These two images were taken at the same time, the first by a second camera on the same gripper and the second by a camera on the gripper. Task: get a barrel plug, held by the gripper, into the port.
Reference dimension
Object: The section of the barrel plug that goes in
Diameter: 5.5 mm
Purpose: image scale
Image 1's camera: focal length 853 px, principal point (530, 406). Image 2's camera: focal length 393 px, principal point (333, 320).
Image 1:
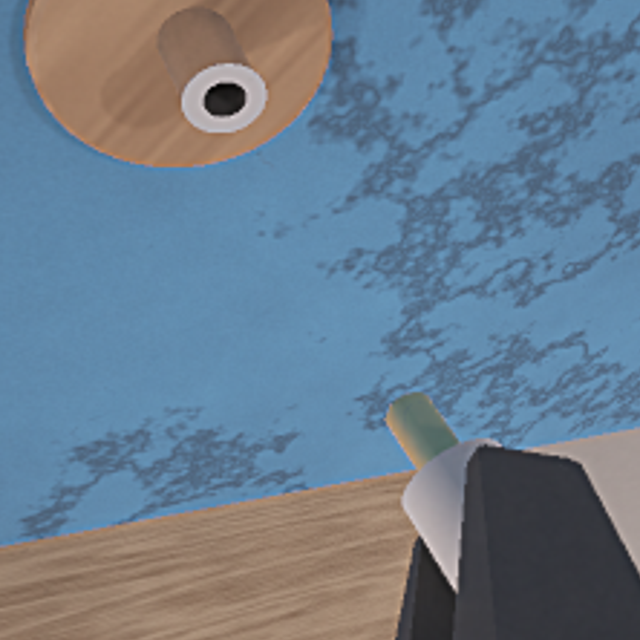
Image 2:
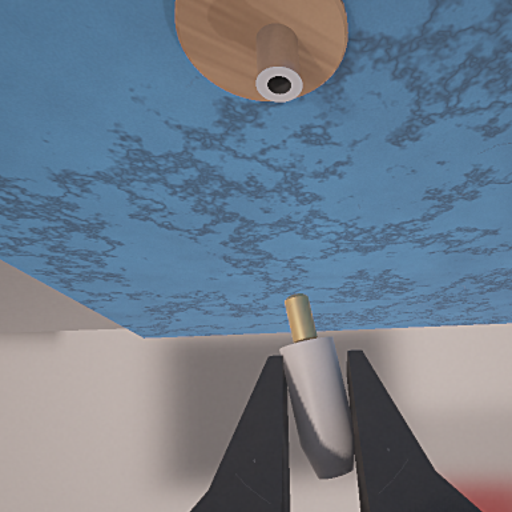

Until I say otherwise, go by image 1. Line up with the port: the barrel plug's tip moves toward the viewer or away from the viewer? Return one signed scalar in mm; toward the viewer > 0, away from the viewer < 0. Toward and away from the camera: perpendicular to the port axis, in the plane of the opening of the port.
0.5
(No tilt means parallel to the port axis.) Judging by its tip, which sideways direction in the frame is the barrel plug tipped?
Left
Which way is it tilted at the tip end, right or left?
left
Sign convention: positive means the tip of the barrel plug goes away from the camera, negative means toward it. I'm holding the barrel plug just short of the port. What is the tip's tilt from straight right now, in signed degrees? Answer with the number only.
8
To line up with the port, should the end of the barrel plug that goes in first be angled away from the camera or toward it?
toward
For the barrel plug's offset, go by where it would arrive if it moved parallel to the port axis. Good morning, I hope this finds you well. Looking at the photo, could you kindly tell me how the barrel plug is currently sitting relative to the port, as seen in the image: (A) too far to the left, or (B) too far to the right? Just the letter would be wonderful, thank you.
B
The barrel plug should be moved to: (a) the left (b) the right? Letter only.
a
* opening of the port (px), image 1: (225, 99)
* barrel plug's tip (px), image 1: (404, 405)
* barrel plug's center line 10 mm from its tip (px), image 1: (448, 471)
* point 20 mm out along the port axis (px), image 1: (278, 207)
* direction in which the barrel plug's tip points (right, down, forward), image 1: [-0.54, -0.70, 0.47]
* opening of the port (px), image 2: (279, 85)
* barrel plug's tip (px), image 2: (295, 295)
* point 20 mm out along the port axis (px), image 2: (283, 160)
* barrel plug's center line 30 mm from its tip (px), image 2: (326, 429)
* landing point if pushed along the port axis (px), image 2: (284, 93)
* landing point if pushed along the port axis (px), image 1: (245, 94)
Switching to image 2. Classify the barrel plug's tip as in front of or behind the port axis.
behind
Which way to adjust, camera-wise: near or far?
Near.
